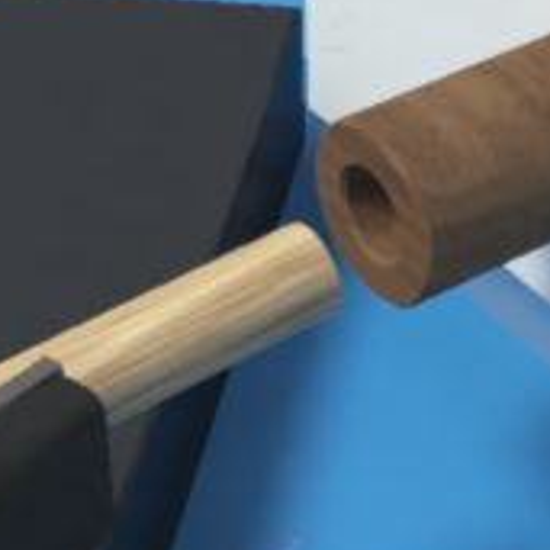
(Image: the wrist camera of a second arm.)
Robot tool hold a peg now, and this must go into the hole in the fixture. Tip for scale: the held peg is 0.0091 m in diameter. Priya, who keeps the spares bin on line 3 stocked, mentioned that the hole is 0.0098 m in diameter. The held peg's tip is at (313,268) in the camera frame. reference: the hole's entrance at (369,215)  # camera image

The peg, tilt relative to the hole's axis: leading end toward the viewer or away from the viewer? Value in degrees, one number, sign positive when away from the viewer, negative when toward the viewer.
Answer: -1
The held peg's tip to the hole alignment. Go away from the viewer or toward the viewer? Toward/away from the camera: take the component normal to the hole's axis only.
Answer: Away
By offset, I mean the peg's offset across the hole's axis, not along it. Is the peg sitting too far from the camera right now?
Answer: No
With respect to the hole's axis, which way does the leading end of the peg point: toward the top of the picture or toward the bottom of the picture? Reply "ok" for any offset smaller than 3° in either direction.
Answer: ok
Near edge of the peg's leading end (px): (332,260)
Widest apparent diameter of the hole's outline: 98 px
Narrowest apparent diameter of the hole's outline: 45 px
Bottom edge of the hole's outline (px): (389,260)
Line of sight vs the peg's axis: 66°
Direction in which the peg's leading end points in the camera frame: [0.79, -0.37, 0.48]
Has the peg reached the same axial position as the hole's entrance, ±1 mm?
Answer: No
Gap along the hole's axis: 1.22 cm
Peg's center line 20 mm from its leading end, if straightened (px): (125,350)
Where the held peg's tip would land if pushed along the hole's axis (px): (419,221)
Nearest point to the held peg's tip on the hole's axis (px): (266,260)
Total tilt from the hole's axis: 3°
